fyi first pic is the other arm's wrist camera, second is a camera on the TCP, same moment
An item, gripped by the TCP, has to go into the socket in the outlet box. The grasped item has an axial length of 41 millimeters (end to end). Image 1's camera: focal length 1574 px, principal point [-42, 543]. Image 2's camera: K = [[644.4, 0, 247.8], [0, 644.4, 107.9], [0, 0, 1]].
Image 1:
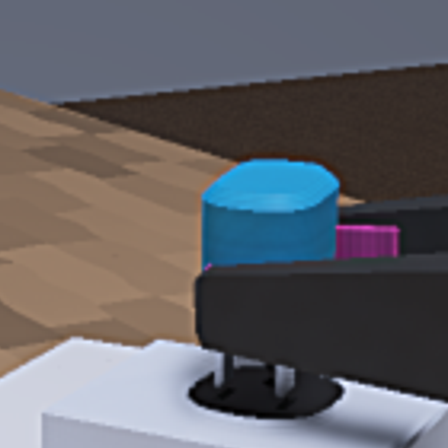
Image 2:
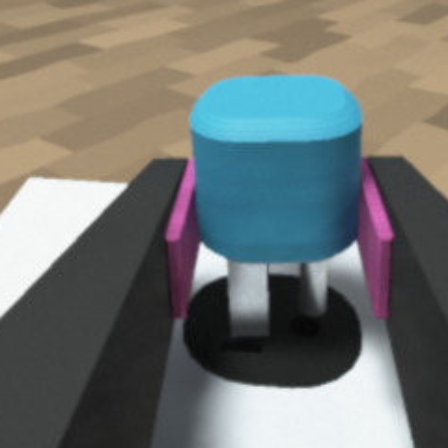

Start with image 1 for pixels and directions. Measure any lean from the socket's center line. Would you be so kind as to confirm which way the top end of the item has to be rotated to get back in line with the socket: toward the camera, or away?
Away

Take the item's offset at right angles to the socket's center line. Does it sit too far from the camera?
Yes.

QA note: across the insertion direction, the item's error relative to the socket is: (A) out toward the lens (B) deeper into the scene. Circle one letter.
B

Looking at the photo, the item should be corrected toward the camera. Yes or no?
Yes
